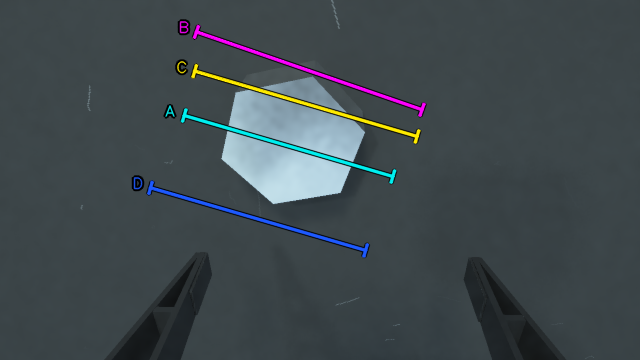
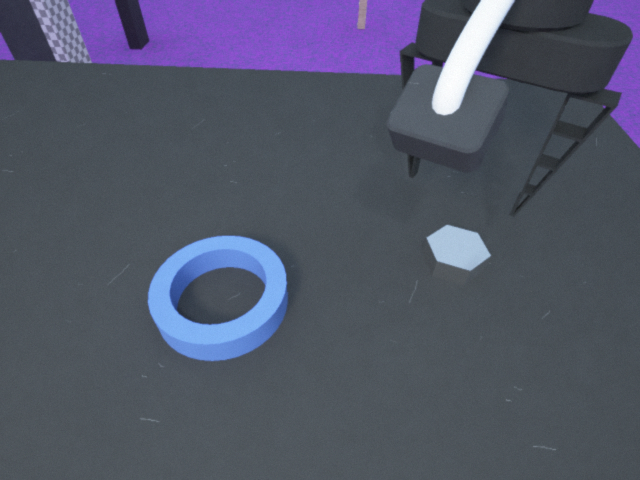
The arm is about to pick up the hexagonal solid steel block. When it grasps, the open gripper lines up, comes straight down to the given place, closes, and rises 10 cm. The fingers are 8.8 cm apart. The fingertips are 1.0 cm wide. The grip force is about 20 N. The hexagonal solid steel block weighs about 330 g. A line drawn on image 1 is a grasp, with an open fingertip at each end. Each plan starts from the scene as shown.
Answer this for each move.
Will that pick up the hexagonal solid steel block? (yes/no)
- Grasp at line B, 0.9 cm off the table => no
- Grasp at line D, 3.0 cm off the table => no
